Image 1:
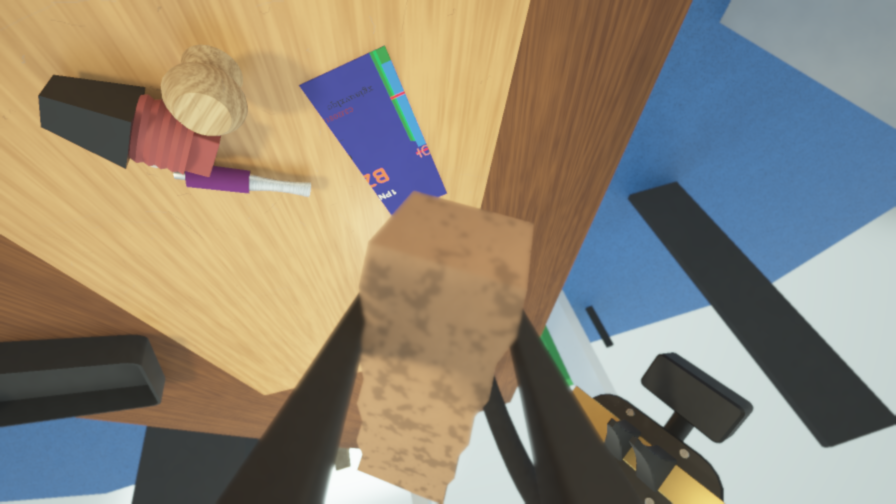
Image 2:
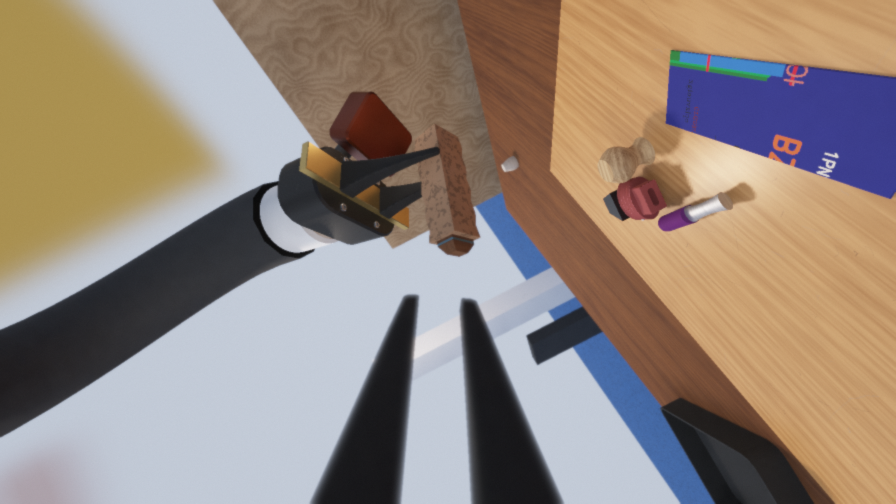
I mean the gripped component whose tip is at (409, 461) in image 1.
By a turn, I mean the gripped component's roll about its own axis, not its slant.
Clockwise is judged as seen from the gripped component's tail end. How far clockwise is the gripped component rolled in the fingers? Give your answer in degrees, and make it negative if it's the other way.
+16
